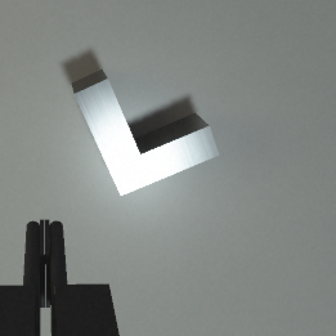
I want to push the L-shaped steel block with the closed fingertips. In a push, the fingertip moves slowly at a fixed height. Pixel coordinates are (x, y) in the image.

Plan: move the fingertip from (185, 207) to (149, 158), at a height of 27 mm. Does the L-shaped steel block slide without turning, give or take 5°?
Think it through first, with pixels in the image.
In the image, it goes mostly up.
The center of mass is at (135, 138). Projected to the push's height, it's at (138, 143).
The push's line passes through the center of mass.
Pushing up, through the center of mass, slides it with almost no turn.
Answer: Yes
